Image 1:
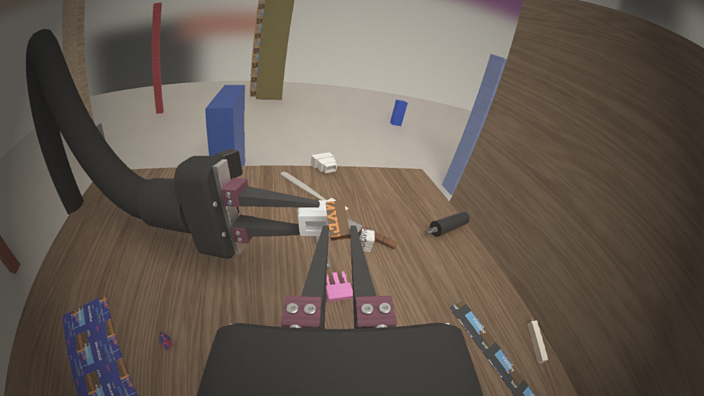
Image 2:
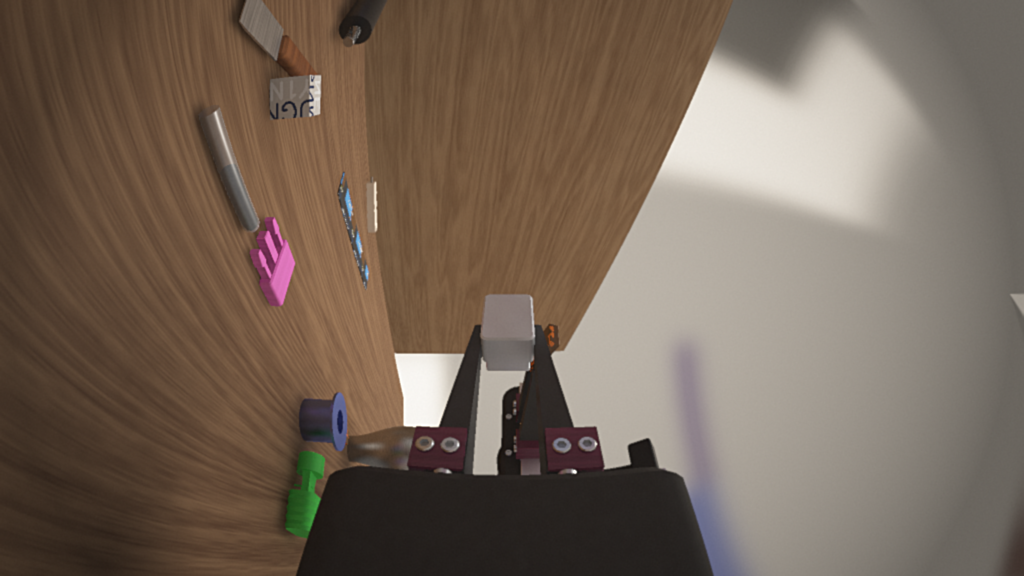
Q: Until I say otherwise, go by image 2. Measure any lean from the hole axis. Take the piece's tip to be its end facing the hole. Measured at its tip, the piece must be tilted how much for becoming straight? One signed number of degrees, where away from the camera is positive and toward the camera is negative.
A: +7°
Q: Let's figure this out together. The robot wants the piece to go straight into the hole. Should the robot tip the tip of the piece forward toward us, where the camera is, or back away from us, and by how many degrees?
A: Back away from us, 7 degrees.
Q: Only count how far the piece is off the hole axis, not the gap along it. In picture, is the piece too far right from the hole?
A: Yes
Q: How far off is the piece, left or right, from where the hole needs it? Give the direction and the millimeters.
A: 24.5 mm right
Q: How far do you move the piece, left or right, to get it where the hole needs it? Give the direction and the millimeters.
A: 24.5 mm left
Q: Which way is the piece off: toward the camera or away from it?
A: Away from the camera, 18.4 mm.
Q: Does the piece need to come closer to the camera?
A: Yes.
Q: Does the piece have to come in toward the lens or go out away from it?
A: in
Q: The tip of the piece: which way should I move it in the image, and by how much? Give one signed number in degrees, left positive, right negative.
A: 23°
